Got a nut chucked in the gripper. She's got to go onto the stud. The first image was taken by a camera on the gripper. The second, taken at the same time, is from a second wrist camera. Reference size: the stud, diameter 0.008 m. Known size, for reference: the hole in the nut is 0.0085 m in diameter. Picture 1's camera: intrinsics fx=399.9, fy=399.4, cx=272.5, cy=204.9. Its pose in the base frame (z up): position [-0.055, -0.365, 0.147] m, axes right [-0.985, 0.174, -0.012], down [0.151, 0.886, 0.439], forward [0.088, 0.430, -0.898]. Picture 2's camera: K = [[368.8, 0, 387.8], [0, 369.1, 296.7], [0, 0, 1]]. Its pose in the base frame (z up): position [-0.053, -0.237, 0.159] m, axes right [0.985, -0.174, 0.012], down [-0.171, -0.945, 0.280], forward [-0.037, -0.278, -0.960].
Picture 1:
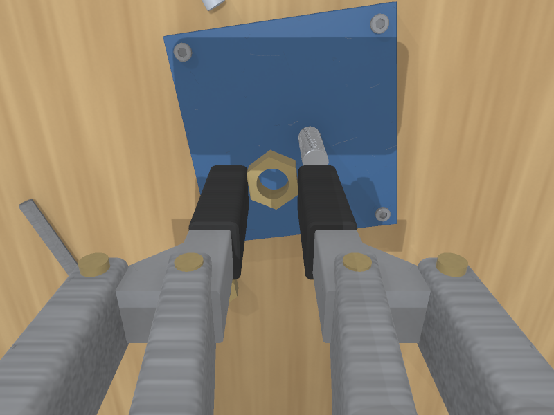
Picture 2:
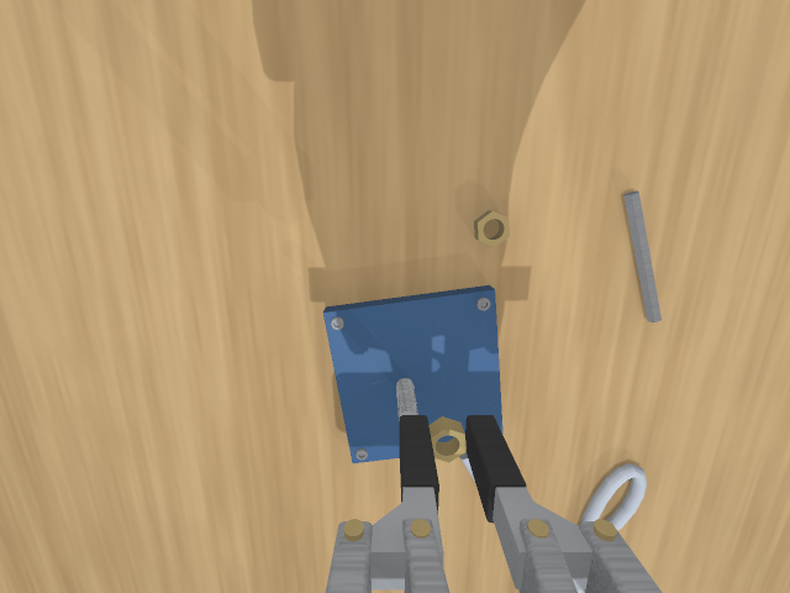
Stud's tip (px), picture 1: [315, 162]
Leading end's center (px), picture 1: [273, 175]
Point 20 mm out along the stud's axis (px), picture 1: [322, 189]
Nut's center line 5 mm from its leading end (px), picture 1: [273, 181]
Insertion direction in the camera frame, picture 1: [0.01, -0.44, 0.90]
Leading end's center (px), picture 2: [443, 432]
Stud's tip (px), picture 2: [408, 419]
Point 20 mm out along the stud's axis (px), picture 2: [412, 455]
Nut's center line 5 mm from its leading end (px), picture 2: [446, 442]
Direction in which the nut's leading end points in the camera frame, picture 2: [-0.05, -0.31, 0.95]
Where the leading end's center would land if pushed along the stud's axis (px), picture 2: [440, 418]
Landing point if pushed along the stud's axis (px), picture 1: [274, 164]
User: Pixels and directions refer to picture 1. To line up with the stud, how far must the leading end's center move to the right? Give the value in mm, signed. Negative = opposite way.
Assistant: 12.2
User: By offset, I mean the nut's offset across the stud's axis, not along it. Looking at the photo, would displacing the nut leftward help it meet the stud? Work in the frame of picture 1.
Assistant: No
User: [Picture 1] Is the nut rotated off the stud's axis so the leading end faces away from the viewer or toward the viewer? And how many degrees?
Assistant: Away, 2°
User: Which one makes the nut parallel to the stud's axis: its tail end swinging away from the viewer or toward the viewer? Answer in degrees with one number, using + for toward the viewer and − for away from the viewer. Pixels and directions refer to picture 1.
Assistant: -2
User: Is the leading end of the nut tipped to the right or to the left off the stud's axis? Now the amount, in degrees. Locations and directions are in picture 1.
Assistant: Right, 2°
